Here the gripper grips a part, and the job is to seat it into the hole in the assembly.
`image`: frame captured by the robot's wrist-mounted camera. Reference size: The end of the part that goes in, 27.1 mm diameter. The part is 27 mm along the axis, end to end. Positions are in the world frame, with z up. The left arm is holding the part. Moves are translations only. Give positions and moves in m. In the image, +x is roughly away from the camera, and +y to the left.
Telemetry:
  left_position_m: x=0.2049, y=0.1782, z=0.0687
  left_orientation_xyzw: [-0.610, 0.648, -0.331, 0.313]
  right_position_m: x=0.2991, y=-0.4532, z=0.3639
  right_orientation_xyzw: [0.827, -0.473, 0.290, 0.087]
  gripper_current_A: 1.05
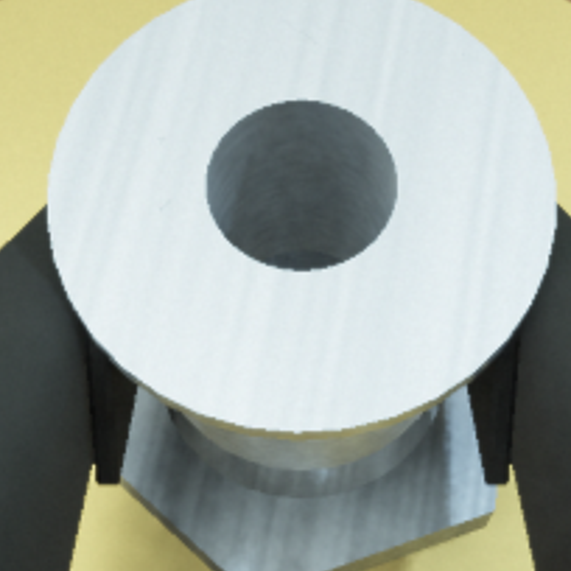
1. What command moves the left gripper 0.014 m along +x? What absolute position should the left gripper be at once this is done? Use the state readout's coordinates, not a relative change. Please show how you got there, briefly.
Now at x=0.2049, y=0.1782, z=0.0687
Move by x=0.0140, y=0.0000, z=0.0000
x: 0.2049 + 0.0140 = 0.2189
y: 0.1782 + 0.0000 = 0.1782
z: 0.0687 + 0.0000 = 0.0687
Answer: x=0.2189, y=0.1782, z=0.0687
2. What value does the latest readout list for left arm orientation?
[-0.610, 0.648, -0.331, 0.313]
